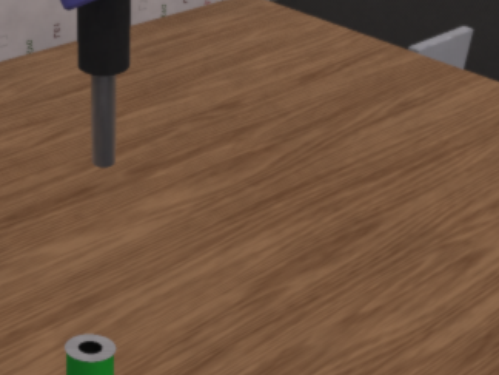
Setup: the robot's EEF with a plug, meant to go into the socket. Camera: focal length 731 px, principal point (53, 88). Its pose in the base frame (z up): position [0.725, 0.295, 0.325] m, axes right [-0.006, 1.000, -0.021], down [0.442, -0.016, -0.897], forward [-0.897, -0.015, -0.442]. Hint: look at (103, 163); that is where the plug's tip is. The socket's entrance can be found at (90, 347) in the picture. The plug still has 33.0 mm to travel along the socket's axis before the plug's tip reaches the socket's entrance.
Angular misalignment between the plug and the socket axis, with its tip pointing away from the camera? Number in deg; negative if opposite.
+16

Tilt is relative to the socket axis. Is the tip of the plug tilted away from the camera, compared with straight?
Yes

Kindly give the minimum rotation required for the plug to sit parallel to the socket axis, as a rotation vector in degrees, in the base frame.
[-2, -16, 0]

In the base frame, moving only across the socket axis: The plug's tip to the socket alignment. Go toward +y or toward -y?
-y

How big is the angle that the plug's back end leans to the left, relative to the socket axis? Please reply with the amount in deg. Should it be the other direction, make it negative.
+1

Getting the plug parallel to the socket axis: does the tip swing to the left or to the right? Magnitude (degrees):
1° left

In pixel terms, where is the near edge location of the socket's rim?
(90, 354)

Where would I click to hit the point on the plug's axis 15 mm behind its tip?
(103, 82)

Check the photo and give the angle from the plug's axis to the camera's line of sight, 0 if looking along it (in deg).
57

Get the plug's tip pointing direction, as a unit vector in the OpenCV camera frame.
[0.03, 0.89, 0.46]

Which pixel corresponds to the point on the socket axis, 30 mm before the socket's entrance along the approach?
(92, 181)

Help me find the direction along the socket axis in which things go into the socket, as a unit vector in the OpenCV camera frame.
[0.00, 0.98, 0.19]

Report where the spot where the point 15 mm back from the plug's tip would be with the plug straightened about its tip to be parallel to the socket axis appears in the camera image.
(104, 73)

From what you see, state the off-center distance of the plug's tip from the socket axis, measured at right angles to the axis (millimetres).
1.9
